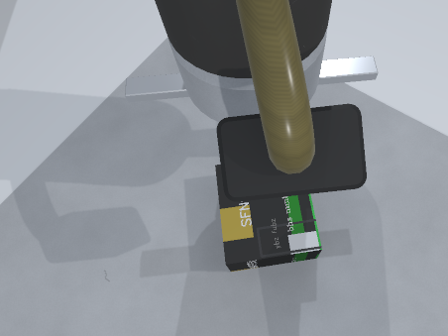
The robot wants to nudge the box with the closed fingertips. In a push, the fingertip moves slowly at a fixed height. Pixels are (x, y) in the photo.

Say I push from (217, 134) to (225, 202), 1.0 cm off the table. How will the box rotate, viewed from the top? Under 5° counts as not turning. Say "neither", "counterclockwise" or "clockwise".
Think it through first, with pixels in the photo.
In the photo, it goes mostly down.
The center of mass is at (266, 212).
The push's line passes left of the center of mass.
Pushing down, left of the center of mass, turns it counterclockwise.
Answer: counterclockwise
